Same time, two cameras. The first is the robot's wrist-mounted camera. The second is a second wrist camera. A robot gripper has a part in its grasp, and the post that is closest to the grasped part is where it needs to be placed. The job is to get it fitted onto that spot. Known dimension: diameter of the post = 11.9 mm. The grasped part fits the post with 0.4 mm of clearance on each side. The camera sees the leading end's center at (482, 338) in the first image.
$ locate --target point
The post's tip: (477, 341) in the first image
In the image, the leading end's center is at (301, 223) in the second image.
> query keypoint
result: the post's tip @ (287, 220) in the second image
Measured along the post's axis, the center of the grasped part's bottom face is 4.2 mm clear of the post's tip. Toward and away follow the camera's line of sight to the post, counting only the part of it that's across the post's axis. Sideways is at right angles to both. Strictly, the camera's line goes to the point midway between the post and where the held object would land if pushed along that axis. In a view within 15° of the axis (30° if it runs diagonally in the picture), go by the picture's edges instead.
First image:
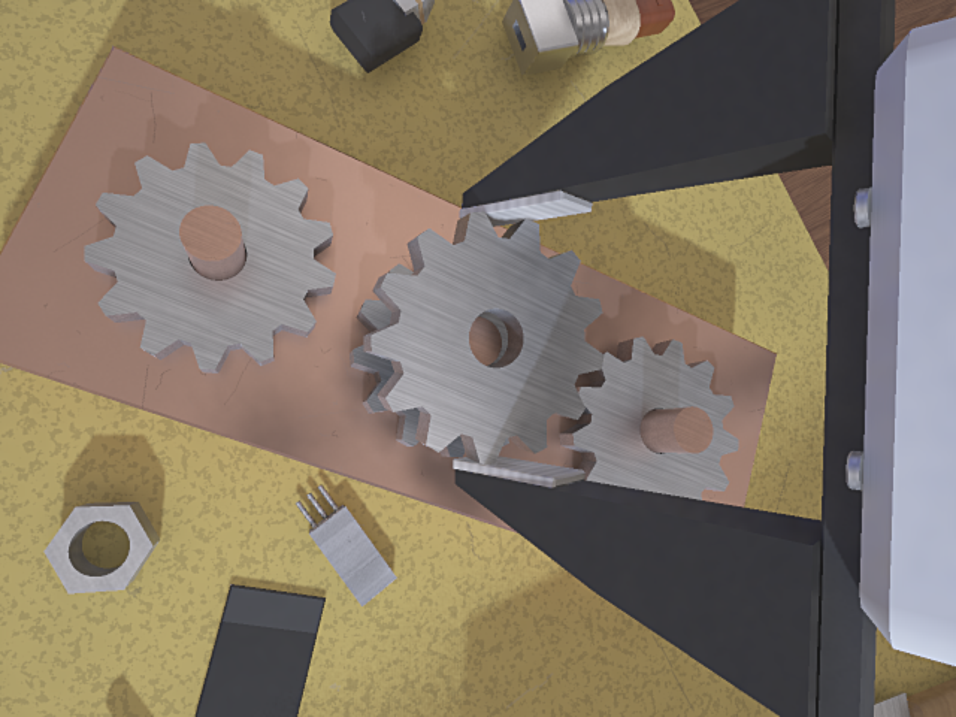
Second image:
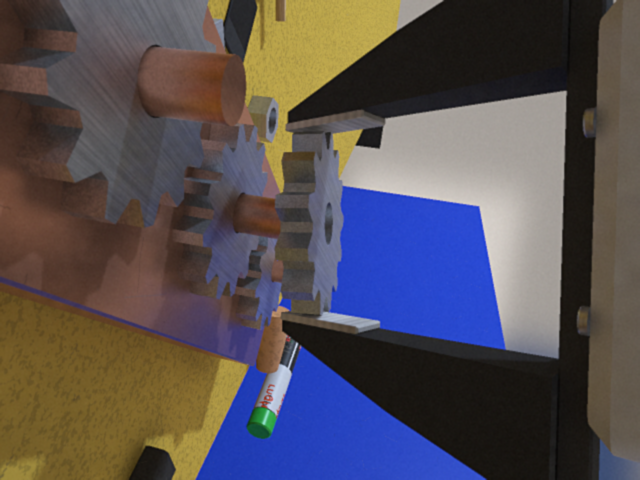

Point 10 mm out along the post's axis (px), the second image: (320, 226)
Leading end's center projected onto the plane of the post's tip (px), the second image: (287, 220)
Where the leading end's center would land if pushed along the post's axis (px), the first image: (476, 341)
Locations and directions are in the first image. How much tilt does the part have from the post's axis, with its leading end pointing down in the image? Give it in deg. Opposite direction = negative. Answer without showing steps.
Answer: -9
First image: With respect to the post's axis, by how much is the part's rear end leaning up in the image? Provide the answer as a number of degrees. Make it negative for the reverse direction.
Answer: -9
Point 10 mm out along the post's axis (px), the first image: (491, 334)
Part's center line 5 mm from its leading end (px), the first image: (490, 338)
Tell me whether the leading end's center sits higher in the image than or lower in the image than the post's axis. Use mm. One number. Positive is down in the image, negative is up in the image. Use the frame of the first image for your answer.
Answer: -0.1
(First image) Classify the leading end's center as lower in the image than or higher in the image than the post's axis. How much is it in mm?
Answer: Higher, 0.1 mm
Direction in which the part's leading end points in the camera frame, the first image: [-0.36, -0.02, 0.93]
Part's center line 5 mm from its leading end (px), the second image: (317, 223)
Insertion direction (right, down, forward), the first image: [-0.31, 0.13, 0.94]
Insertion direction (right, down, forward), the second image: [-0.97, -0.17, 0.19]
